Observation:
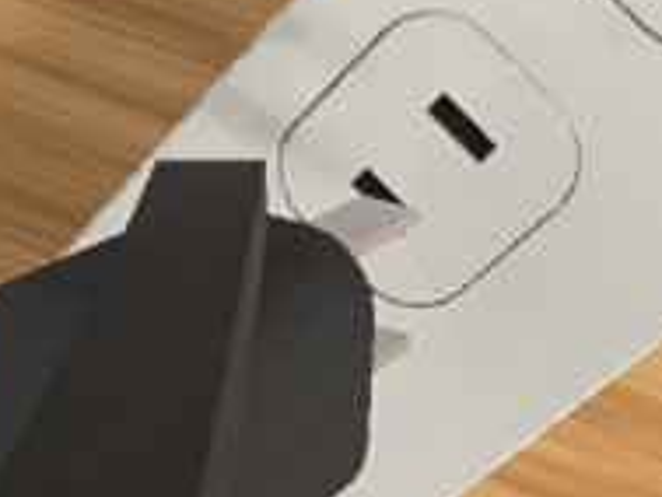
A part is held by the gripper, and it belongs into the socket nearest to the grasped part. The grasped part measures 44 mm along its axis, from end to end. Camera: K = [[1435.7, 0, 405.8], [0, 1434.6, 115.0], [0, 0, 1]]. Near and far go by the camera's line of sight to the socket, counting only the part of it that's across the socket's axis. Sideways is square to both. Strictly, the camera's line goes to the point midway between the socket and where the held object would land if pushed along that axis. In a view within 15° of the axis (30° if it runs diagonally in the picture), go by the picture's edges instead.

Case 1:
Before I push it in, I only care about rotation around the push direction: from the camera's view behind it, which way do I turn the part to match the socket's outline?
Clockwise
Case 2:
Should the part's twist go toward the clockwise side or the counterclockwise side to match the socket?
clockwise
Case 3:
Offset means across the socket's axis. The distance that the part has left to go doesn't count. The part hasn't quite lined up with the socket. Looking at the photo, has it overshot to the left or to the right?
It has overshot to the right.
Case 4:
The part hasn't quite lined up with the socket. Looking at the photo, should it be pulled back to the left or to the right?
It should be pulled back to the left.
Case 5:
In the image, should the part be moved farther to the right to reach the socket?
No
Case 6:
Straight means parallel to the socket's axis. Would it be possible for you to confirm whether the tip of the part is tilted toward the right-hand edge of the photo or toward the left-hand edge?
It is tilted toward the right-hand edge.
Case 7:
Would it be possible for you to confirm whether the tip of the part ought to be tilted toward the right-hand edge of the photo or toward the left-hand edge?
It ought to be tilted toward the left-hand edge.
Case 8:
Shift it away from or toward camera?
Toward
